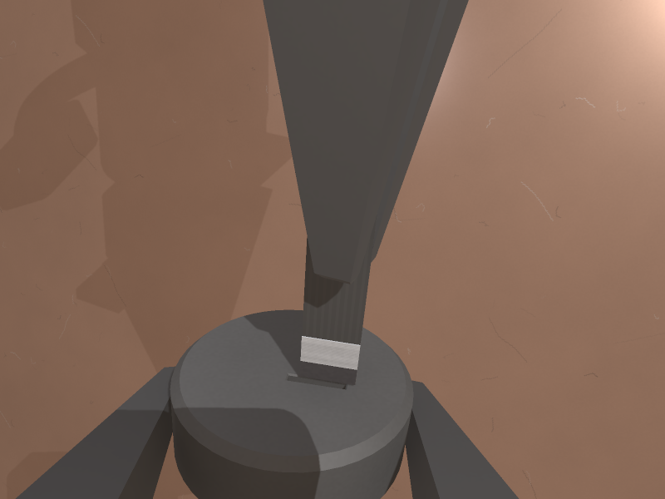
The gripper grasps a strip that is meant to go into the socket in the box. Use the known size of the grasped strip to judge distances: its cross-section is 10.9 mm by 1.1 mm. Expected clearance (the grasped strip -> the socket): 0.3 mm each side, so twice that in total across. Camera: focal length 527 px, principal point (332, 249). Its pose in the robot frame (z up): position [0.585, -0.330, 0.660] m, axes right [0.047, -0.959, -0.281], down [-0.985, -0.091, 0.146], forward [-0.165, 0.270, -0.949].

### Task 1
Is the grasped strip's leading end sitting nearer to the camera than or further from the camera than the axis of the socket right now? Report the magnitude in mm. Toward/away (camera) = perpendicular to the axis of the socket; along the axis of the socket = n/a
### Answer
0 mm

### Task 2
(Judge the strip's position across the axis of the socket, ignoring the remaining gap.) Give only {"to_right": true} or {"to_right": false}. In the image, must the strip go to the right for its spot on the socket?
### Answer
{"to_right": false}

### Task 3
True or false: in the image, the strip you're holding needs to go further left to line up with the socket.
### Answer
True
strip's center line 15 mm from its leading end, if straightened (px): (334, 312)

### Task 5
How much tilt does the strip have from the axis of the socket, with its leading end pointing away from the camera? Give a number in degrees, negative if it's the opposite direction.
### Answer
6

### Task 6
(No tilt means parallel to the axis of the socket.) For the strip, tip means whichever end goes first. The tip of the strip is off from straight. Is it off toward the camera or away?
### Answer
away
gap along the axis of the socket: 1 mm
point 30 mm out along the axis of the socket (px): (328, 241)

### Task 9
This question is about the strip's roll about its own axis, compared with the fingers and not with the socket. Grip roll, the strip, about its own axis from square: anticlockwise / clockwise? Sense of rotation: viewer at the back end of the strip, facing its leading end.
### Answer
anticlockwise
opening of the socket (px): (316, 381)
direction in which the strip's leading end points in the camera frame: [-0.07, 0.85, 0.52]

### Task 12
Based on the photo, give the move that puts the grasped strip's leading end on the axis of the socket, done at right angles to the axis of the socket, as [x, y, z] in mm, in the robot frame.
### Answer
[0.0, 1.9, 0.8]
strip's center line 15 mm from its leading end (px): (333, 318)

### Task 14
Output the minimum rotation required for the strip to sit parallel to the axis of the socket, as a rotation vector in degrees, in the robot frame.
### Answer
[0, 6, 1]
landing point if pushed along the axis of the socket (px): (327, 381)
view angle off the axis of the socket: 51 degrees

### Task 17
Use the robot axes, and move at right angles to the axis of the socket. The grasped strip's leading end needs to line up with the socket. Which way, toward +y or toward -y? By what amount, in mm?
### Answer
2 mm +y

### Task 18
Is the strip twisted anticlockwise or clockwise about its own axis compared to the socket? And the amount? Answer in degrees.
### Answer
1 degree clockwise
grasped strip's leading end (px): (327, 378)

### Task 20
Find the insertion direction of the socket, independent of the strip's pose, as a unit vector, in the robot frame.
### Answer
[-0.96, 0.11, -0.25]
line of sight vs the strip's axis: 45 degrees
